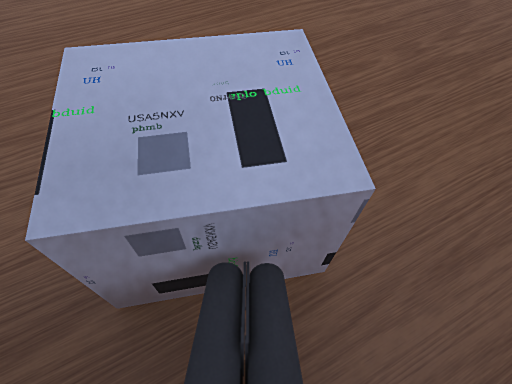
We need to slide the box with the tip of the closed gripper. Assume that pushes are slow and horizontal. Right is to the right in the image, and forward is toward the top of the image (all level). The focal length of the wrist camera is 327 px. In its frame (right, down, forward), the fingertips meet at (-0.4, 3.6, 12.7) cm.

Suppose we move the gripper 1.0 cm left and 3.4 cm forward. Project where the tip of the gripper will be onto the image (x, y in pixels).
(224, 209)

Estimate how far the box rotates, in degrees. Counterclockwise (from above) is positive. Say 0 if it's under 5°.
0

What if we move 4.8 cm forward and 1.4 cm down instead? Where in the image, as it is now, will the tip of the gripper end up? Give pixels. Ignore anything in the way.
(247, 199)

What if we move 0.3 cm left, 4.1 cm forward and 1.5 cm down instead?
(240, 210)

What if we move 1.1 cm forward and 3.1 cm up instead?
(247, 224)

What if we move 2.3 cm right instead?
(304, 285)

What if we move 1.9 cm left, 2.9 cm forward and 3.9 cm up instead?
(191, 163)

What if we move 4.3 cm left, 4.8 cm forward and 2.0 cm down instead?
(164, 204)

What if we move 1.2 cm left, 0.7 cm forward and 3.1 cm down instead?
(220, 289)

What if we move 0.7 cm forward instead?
(246, 267)
